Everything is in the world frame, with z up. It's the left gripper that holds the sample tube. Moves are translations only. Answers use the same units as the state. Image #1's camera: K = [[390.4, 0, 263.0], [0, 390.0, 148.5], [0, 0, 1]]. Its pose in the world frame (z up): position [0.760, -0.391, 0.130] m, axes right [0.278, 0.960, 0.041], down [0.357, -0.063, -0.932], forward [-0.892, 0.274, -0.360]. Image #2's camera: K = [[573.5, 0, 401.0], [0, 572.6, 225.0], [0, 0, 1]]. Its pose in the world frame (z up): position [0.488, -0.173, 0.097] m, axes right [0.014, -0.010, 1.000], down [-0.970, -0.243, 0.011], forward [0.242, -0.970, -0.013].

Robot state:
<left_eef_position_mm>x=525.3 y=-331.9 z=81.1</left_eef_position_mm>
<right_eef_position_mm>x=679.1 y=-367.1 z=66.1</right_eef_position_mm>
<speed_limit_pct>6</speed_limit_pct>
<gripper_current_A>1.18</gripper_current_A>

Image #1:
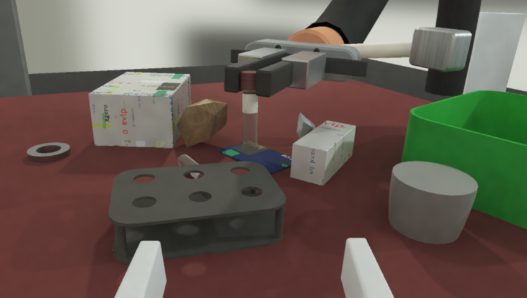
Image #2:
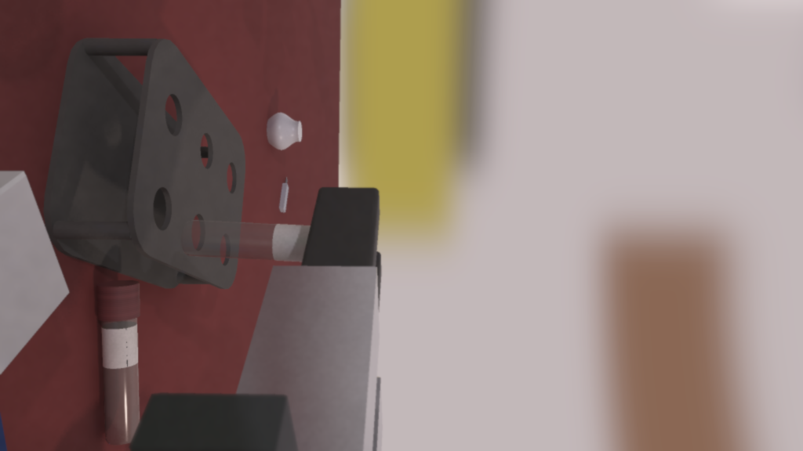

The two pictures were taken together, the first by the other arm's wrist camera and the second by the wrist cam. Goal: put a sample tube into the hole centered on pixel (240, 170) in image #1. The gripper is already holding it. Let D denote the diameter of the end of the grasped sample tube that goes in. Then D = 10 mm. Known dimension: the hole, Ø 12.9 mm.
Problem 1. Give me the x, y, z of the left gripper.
x=525.3 y=-331.9 z=81.1
